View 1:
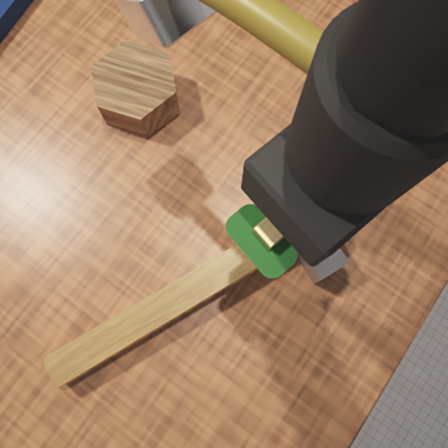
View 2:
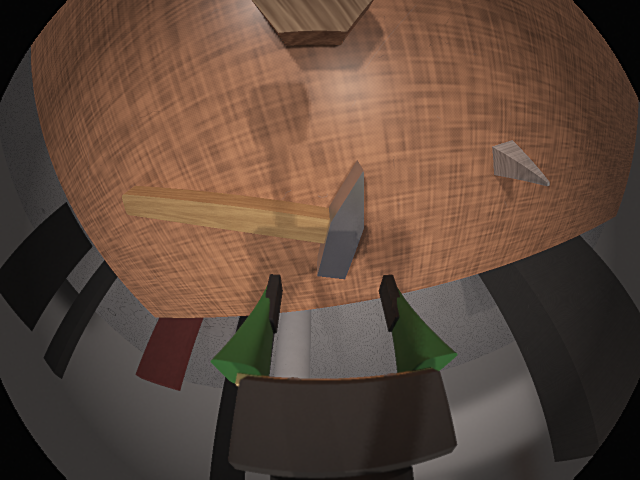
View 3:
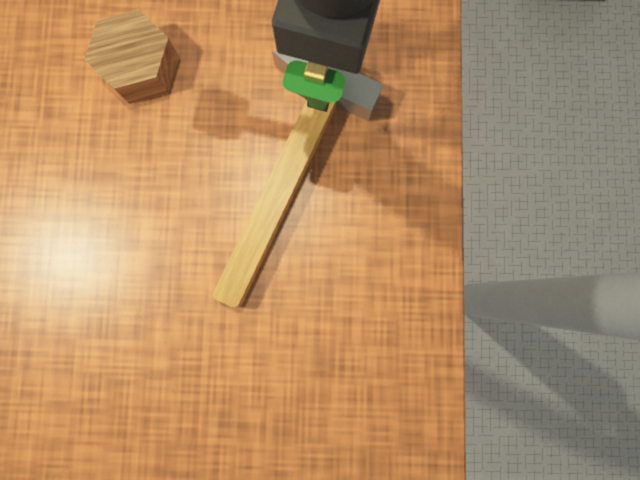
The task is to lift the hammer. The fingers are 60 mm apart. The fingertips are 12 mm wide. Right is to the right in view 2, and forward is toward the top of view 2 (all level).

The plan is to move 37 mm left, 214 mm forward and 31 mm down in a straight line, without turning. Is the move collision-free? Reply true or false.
true
